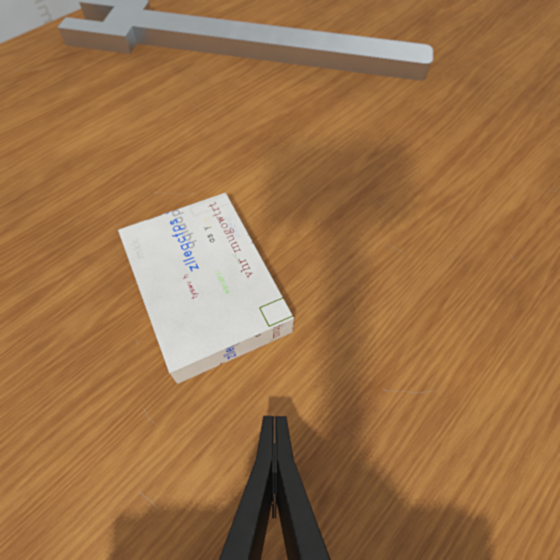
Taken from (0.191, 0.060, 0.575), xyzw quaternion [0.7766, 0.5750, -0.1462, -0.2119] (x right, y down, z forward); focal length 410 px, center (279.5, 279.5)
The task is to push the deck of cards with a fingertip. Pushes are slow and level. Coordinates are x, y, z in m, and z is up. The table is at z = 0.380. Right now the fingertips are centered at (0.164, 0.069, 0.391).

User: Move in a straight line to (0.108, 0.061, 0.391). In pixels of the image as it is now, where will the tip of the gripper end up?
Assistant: (224, 325)

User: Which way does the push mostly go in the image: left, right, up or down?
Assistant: up

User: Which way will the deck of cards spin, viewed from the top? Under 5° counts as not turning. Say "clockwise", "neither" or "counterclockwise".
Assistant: neither
